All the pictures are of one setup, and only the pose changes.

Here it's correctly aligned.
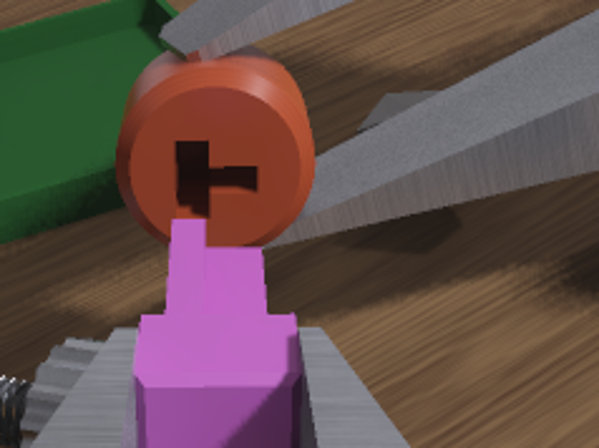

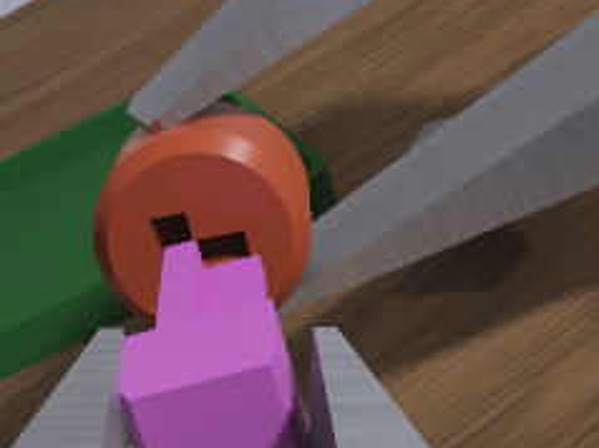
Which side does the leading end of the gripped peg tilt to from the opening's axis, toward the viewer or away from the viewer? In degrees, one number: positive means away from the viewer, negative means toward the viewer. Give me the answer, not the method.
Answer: 1
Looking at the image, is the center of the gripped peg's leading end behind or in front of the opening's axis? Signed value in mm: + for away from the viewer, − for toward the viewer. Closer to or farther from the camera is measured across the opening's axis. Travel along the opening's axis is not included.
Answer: -1
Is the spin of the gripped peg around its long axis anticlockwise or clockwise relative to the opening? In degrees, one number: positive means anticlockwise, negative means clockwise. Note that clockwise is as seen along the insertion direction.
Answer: 4
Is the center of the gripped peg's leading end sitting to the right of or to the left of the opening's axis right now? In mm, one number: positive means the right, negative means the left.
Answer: 3
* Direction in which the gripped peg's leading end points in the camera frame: [0.00, -0.41, 0.91]
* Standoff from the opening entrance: 10 mm

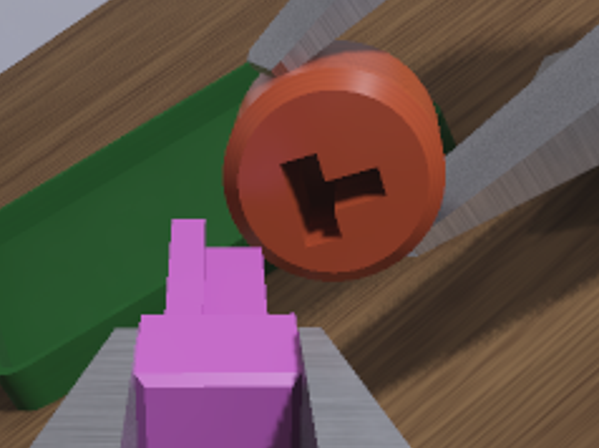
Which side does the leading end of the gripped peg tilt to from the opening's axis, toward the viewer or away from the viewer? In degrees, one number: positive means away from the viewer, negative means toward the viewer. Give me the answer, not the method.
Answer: -1
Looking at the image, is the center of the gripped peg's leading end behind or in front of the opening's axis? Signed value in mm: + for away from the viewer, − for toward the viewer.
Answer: 8
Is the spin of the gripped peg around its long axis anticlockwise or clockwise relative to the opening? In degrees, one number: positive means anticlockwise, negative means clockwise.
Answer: -18
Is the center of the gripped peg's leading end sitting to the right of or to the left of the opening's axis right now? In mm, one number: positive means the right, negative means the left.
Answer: -14
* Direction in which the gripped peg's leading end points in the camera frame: [-0.01, -0.47, 0.88]
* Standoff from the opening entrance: 12 mm

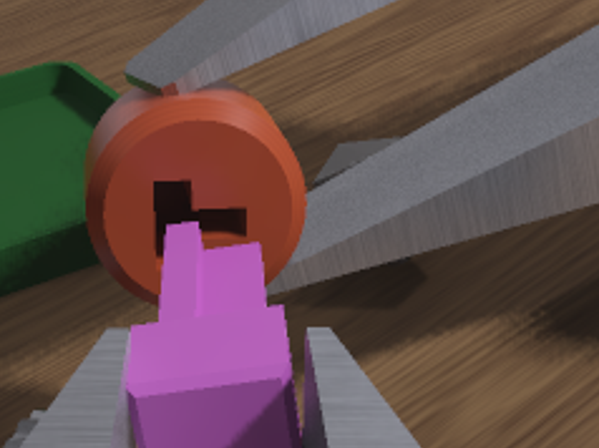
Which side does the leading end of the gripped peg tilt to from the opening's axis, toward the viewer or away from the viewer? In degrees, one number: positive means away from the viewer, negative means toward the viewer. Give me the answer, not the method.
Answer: -2
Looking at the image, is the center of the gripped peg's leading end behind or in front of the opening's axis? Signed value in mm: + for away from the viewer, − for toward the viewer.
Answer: 2
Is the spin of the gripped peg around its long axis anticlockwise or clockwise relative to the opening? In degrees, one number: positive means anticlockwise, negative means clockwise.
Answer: 8
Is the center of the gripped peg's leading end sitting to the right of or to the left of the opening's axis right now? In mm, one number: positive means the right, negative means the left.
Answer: 1
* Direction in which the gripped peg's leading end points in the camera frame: [-0.01, -0.47, 0.88]
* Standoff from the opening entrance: 9 mm

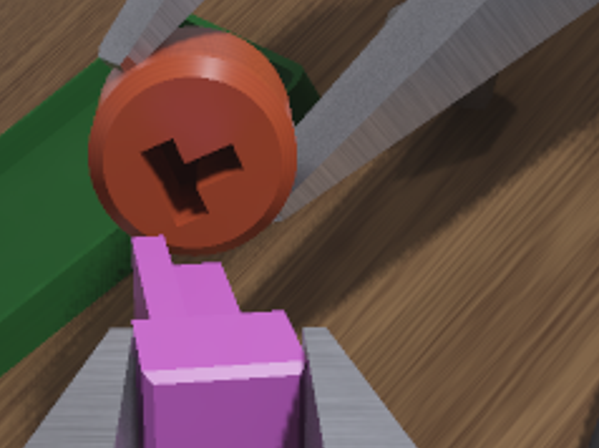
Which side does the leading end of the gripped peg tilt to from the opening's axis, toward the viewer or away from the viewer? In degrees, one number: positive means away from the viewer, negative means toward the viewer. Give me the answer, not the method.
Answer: 4
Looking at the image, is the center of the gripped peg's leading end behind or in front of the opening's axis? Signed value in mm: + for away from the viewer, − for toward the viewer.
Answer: 6
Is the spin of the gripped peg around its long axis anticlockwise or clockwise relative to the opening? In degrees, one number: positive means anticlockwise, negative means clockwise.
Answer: -24
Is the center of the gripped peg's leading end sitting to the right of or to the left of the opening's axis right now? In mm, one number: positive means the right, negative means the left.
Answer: -2
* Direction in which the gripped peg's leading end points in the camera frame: [-0.14, -0.41, 0.90]
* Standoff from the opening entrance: 23 mm

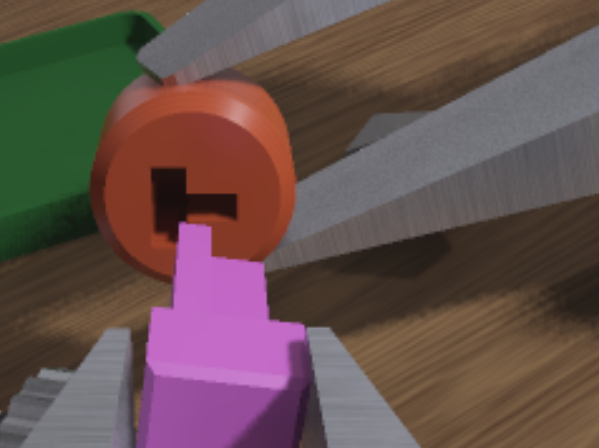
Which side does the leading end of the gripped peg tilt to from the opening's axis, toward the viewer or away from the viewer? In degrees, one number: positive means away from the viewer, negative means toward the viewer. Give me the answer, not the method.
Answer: 2
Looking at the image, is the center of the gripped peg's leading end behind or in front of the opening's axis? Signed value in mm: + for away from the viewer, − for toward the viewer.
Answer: 0
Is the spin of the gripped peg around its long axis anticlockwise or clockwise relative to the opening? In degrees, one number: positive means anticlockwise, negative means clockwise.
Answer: -8
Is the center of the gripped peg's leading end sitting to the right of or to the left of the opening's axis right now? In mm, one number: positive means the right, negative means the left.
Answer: 3
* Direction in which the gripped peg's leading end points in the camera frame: [0.00, -0.44, 0.90]
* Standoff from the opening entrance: 23 mm

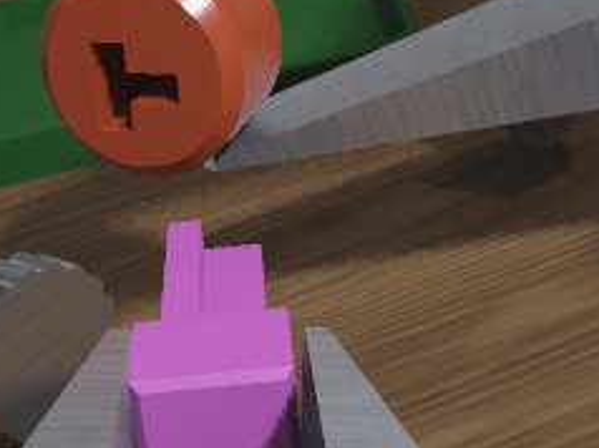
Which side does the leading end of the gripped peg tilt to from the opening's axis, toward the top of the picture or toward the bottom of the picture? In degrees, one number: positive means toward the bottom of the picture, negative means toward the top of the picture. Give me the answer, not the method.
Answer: 3
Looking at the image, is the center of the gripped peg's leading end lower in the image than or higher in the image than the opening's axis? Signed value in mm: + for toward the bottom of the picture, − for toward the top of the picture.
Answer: 17
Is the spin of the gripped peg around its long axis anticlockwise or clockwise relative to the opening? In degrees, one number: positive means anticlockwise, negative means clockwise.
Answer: 2
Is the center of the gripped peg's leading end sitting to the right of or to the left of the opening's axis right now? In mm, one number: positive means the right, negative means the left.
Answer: 17
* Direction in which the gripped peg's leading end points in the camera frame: [-0.01, -0.47, 0.88]
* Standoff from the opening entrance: 14 mm

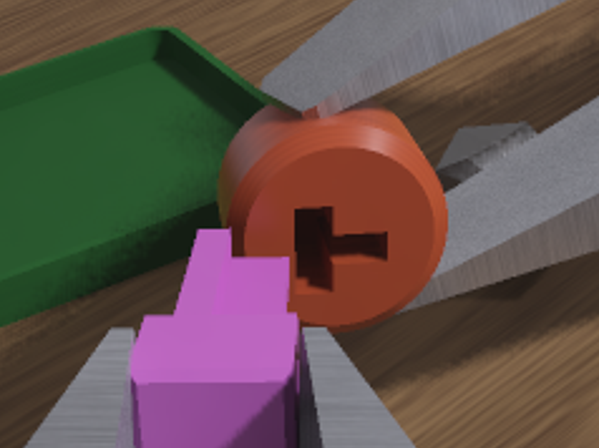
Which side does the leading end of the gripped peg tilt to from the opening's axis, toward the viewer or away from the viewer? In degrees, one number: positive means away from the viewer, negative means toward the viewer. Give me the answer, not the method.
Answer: 4
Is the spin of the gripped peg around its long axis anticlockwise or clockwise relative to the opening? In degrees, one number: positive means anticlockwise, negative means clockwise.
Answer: 1
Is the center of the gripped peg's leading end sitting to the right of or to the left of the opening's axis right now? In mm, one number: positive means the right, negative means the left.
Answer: -13
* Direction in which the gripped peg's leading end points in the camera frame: [0.08, -0.44, 0.90]
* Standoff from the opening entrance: 5 mm
